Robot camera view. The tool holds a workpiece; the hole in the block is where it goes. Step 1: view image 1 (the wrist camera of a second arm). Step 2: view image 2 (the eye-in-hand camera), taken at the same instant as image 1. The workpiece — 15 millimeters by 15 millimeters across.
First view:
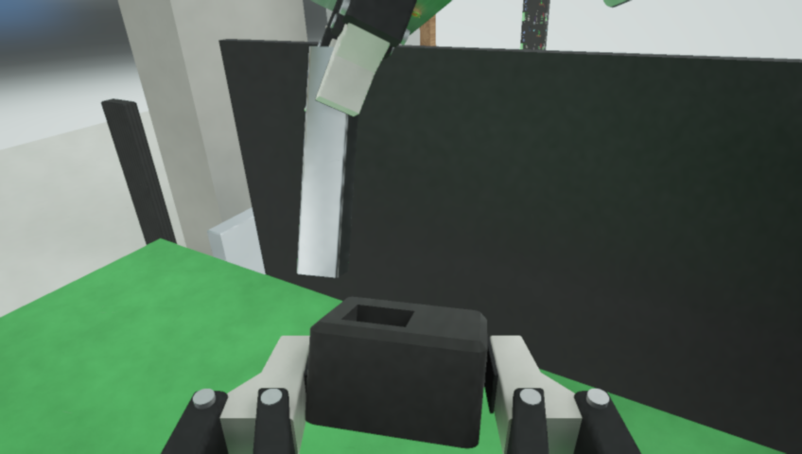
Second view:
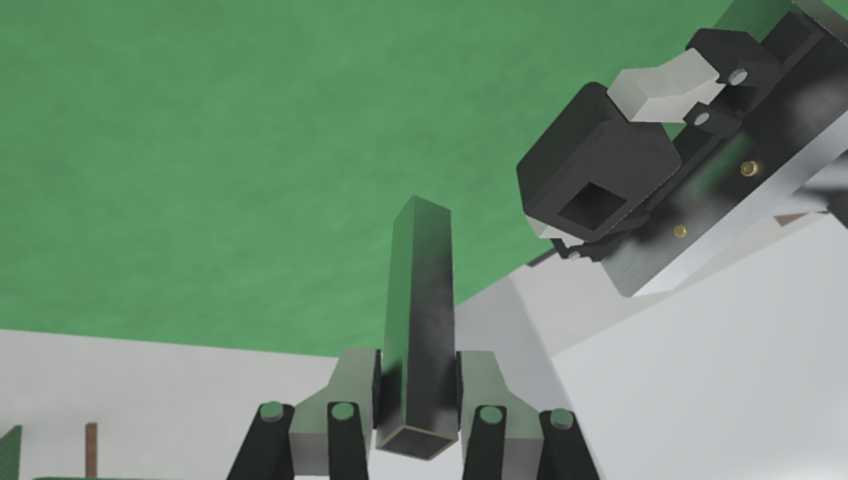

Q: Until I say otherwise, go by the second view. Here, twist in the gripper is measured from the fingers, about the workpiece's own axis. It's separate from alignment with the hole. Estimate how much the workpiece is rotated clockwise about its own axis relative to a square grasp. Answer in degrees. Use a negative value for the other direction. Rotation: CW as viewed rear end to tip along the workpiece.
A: 26.9
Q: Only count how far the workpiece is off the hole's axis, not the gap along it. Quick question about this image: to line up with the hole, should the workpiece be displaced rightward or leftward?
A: It should be displaced rightward.
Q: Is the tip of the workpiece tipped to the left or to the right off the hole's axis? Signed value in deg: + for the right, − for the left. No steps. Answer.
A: 0.0
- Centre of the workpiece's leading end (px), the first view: (323, 272)
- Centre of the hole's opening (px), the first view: (379, 315)
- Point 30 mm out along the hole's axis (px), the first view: (388, 199)
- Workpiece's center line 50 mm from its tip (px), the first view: (331, 132)
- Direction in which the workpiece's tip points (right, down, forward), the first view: [-0.07, 0.99, 0.09]
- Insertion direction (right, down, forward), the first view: [-0.07, 0.99, 0.09]
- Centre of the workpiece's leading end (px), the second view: (422, 217)
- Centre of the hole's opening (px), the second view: (591, 207)
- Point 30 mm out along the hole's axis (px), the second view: (613, 277)
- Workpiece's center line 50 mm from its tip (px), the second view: (418, 344)
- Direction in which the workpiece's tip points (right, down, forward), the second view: [0.02, -0.71, 0.70]
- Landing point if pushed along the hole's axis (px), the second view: (422, 216)
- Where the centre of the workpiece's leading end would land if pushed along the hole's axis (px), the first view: (323, 273)
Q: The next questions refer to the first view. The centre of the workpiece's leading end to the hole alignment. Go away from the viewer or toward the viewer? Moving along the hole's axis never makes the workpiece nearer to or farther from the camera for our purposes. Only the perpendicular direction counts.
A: Toward
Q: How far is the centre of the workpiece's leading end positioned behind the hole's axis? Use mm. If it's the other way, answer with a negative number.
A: 53
